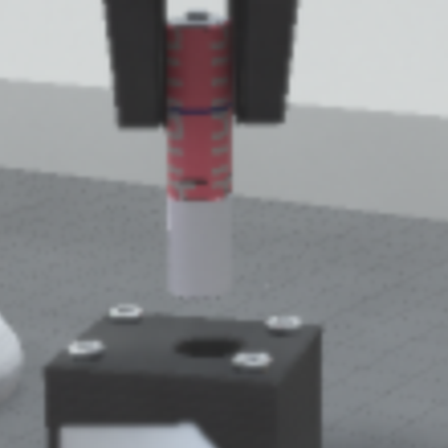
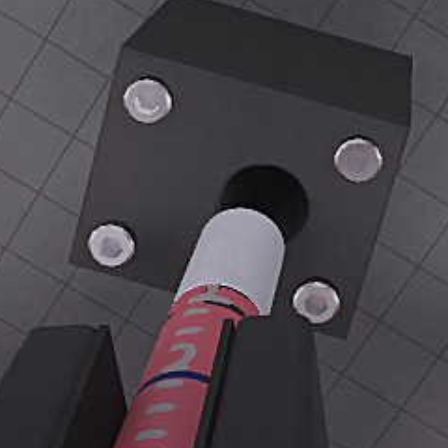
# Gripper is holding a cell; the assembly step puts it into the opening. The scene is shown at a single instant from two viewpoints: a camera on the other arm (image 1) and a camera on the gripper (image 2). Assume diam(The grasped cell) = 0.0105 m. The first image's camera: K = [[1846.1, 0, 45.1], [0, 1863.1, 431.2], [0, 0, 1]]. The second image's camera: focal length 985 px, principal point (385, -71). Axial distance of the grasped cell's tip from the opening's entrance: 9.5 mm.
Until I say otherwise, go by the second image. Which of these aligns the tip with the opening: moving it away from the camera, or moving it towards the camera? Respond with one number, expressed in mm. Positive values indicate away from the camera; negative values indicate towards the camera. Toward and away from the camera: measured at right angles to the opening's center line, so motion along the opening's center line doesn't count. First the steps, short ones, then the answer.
The second image: tip at (242, 245), opening at (263, 208)
The first image: tip at (201, 290), opening at (208, 345)
Let g be the gap along the axis, d the offset away from the second image's camera, and s the offset to the right in the second image
s ≈ -1.0 mm
In the second image it looks 4.9 mm out along the axis: 0.46 g + 0.89 d + 0.01 s = 4.9
In the first image it looks 9.1 mm out along the axis: 0.95 g - 0.28 d - 0.1 s = 9.1
Solving: g = 9.6 mm, d = 0.5 mm
=> -0.5
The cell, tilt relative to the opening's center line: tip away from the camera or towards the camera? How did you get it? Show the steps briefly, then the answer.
If it were straight, the cell would be seen about 30° from end-on
It's seen about 32° from end-on
Its tail end leans 32 - 30 = 2° away from the camera, so its tip points towards the camera
=> Towards
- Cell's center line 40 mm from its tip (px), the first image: (197, 45)
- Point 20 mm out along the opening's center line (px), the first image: (207, 227)
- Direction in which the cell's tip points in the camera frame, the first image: [0.05, 0.92, 0.38]
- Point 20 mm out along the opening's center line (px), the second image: (236, 290)
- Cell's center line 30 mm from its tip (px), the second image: (186, 417)
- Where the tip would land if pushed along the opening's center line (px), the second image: (255, 209)
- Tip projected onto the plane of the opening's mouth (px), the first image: (201, 346)
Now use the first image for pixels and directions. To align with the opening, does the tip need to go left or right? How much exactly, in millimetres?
Right, 1.2 mm
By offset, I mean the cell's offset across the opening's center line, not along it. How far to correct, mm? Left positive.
-1.2 mm
